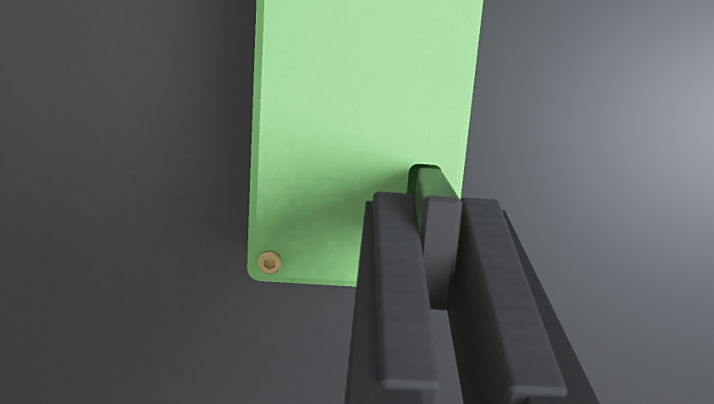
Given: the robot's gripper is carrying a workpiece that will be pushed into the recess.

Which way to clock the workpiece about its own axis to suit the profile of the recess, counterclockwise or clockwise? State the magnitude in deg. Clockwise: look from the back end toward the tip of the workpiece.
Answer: 0°
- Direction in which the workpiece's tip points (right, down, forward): [0.09, -0.16, 0.98]
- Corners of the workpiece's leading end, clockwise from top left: (420, 170), (439, 172), (432, 240), (414, 238)
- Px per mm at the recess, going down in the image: 4.4

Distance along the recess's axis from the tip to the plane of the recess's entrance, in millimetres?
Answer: Unclear from nearly end-on: probably 0 to 7 mm. A side view would settle it.
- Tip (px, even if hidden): (426, 206)

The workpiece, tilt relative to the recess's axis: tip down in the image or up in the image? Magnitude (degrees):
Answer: Down, 1°

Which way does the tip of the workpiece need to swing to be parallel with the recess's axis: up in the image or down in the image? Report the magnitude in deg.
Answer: Up, 1°
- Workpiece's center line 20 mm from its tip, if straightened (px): (445, 228)
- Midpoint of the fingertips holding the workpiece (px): (427, 235)
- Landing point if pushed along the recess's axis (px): (424, 203)
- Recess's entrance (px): (422, 205)

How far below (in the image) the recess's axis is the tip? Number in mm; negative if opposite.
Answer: -0.4

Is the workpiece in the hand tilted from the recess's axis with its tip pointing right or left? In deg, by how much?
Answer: Right, 7°

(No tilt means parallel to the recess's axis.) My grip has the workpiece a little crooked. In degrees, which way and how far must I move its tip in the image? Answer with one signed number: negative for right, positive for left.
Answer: 7°
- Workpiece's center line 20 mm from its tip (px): (431, 226)
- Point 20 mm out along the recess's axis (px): (439, 227)
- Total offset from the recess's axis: 0.7 mm
